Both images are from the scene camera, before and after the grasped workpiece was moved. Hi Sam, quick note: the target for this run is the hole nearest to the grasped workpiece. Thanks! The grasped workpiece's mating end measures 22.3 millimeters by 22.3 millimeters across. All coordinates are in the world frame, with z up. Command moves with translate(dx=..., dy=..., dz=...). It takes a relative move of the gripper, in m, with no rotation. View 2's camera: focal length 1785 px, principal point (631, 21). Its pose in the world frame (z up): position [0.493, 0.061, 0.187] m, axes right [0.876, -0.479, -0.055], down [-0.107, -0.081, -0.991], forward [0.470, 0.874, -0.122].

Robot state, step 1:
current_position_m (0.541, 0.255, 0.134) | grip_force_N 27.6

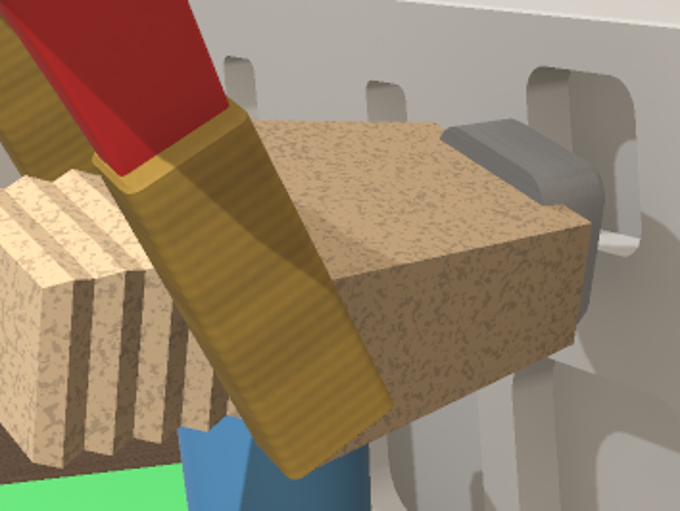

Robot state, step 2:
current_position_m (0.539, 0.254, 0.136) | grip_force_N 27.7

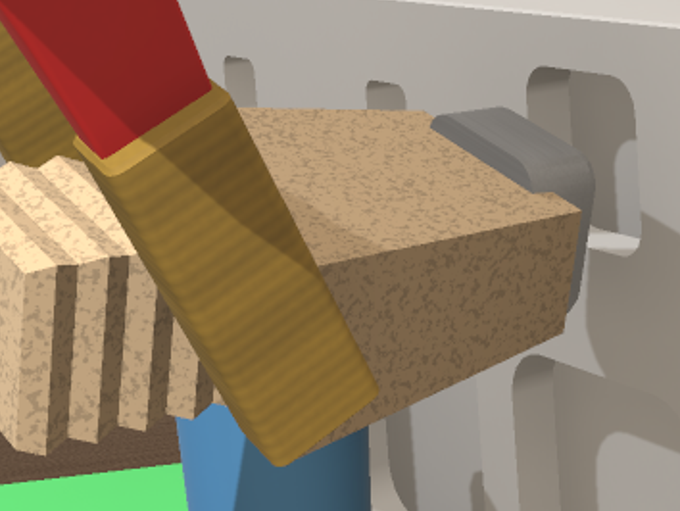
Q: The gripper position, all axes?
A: (0.539, 0.254, 0.136)
